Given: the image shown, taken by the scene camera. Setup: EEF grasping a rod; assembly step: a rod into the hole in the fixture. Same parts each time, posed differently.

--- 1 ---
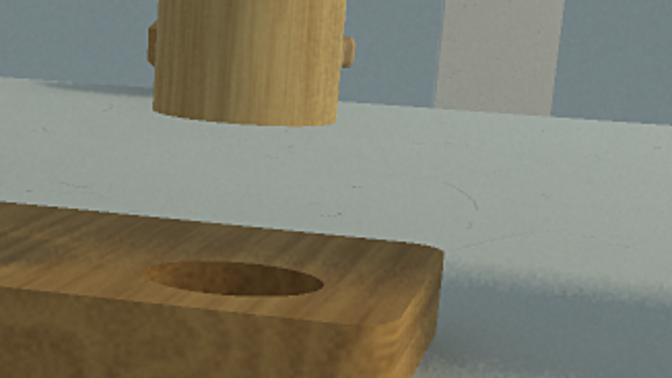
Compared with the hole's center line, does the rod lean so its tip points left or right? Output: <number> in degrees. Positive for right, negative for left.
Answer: 0
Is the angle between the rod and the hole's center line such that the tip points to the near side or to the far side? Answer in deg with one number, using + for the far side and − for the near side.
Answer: 0
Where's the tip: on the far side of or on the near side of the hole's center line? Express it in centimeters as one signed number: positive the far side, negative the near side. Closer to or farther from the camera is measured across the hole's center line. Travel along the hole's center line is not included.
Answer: 0.00

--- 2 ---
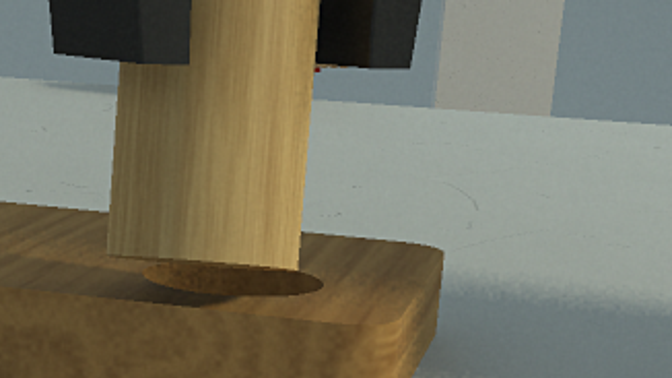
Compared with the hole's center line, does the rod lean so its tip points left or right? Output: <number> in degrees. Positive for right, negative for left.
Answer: -1
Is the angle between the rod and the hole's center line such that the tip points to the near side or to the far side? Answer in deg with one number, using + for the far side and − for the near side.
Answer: -12
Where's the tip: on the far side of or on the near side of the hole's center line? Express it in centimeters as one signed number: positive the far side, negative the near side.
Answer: -1.53

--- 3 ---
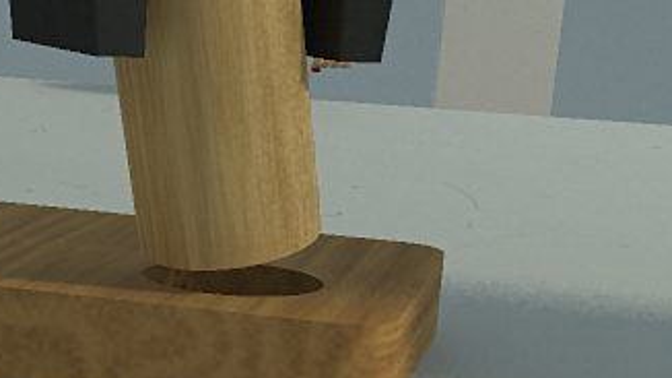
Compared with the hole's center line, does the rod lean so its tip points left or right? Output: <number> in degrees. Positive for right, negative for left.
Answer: 10
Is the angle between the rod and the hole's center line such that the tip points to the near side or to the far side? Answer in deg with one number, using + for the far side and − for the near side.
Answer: 11
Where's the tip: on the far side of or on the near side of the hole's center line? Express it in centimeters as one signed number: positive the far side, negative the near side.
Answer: -0.32

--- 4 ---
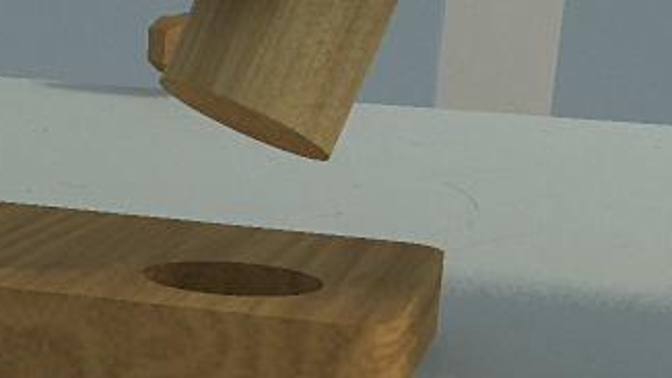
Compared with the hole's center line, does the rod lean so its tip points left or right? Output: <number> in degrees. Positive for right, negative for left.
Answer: -20
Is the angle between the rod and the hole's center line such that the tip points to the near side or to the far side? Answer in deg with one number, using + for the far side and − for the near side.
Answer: -14
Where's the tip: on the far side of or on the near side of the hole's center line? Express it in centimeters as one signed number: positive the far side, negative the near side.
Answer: -0.33

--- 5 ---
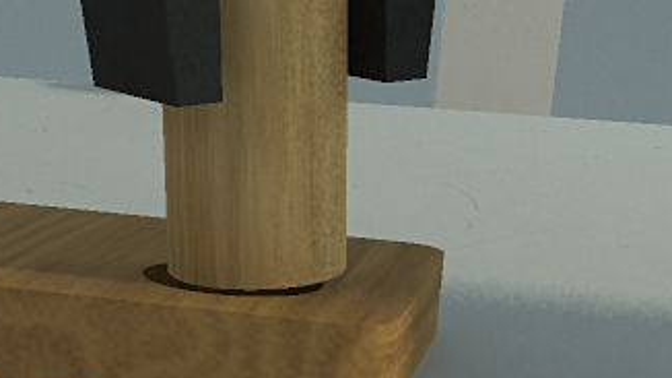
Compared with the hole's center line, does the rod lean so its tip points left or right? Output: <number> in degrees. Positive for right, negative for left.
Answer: 5
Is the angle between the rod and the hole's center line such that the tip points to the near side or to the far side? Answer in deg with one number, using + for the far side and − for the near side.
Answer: 3
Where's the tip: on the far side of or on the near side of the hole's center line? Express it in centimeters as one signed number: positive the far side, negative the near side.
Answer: 0.10

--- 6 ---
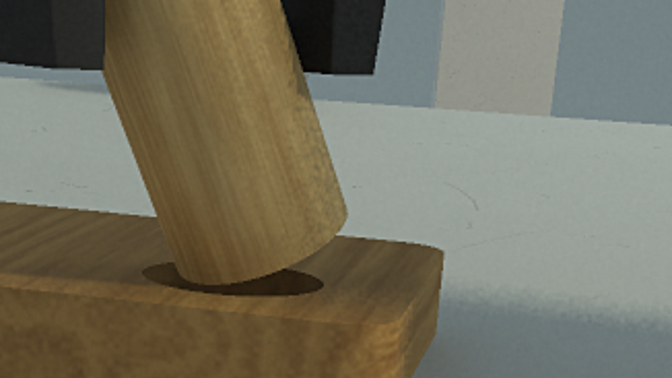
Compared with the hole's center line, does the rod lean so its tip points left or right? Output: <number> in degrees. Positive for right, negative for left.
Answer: 22
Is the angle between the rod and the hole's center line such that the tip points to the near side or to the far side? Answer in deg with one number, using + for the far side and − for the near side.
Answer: 15
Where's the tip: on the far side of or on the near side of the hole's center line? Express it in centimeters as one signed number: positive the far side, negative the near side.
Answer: 0.04
